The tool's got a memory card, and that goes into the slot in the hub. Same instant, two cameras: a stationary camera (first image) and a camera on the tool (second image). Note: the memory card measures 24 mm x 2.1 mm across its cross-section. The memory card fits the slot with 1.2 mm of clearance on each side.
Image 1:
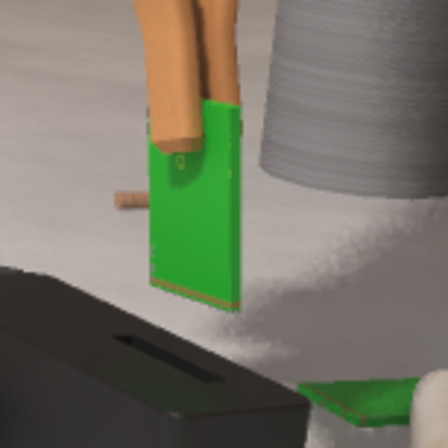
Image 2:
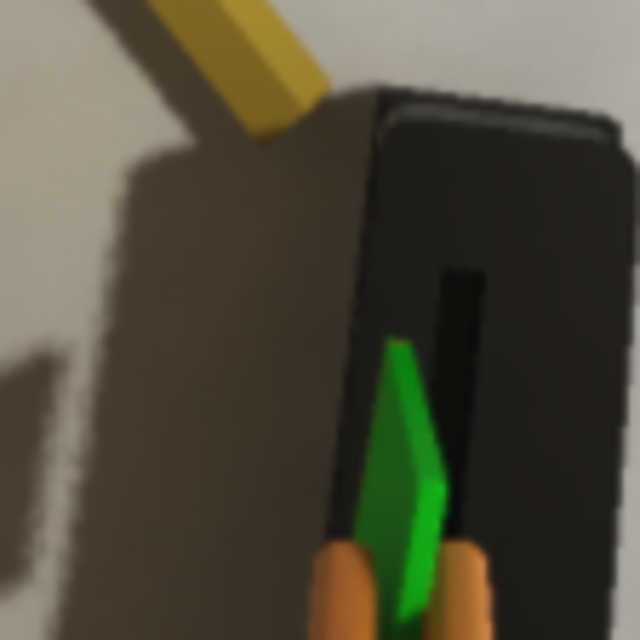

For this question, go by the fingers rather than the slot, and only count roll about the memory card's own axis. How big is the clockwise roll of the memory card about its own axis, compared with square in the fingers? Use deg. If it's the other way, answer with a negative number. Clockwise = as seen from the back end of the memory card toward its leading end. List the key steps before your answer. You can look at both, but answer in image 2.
Across its leading end, its midline runs from [362, 478] to [385, 482]
Square in the fingers, that would run from [362, 480] to [385, 479]
So it's rolled about 11° clockwise
Final answer: 11
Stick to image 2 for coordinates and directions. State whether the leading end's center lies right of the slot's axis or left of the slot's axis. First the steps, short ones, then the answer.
Leading end at [374, 480], slot at [449, 417]
Gap along the axis ≈ 8.3 mm
Pushed straight in, it lands at [374, 453]
Its miss has a component of 74.7 px left
Scale that way ≈ 10.27 px/mm
Offset = 74.7 / 10.27 = 7.3 mm
Final answer: Left
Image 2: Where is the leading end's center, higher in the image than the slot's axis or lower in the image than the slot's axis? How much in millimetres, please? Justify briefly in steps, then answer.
Leading end at [374, 480], slot at [449, 417]
Gap along the axis ≈ 8.3 mm
Pushed straight in, it lands at [374, 453]
Its miss has a component of 36.2 px down in the image
Scale that way ≈ 11.71 px/mm
Offset = 36.2 / 11.71 = 3.1 mm
Final answer: 3.1 mm lower
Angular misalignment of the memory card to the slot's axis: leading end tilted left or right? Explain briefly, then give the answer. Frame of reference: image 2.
Leading end at [374, 480]
20 mm back along its center line: [390, 585]
If it were straight, that would be at [372, 557]
The difference has a component of 18.0 px right
At about 12.57 px/mm, that's 18.0 / 12.57 = 1.4 mm
Its back end leans asin(1.4 / 20) = 4° that way, so its leading end points left
Final answer: Left
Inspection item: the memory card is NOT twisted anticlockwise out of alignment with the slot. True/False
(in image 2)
True
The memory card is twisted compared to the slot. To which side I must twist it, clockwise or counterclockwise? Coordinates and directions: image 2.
Counterclockwise
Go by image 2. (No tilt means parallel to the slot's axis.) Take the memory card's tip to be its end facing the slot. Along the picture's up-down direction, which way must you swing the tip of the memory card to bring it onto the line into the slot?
Downward
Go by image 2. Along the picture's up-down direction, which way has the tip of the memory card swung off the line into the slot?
Upward
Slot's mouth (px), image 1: [168, 358]
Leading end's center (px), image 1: [194, 298]
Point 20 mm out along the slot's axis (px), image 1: [182, 234]
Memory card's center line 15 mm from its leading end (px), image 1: [194, 205]
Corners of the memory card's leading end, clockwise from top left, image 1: [149, 286], [160, 284], [242, 311], [230, 313]
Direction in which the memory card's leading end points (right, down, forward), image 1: [0.03, 0.97, 0.25]
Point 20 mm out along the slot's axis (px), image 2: [458, 480]
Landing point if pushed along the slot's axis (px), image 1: [188, 348]
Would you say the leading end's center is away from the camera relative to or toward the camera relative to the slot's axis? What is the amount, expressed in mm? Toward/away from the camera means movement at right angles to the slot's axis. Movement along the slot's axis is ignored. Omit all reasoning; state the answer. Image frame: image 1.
7.3 mm away
